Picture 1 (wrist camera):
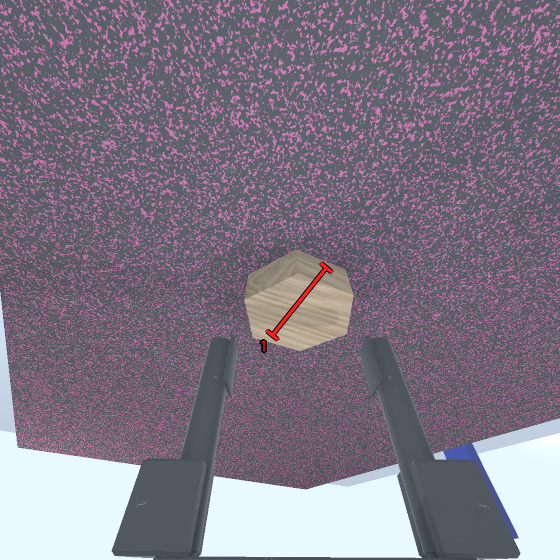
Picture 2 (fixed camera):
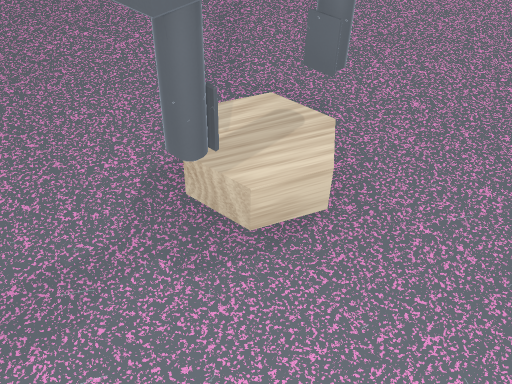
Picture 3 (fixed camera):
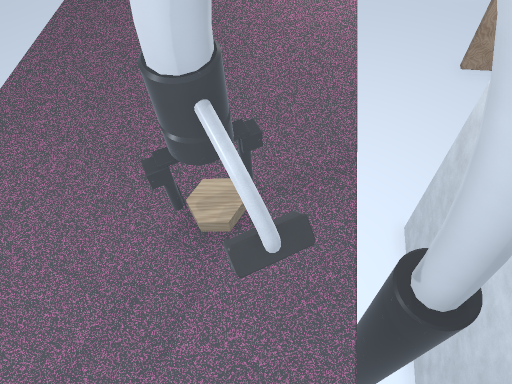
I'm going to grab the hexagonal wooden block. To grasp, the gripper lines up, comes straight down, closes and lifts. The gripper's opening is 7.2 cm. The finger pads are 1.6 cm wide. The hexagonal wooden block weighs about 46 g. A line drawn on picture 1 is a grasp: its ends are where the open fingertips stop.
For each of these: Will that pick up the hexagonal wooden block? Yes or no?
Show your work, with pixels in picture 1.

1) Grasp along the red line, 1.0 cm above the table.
Open fingertips: (272, 335) and (326, 267)
Way in: clear.
The fingers overlap it by 1.2 cm from their tips.
Width at the pads: 6.2 cm
Once gripped, the pads press on it head-on.
Weight: about 46 g
Center of mass: (298, 304), 0.1 cm horizontally from the middle of where it's gripped
The pads can hold that.
Answer: Yes
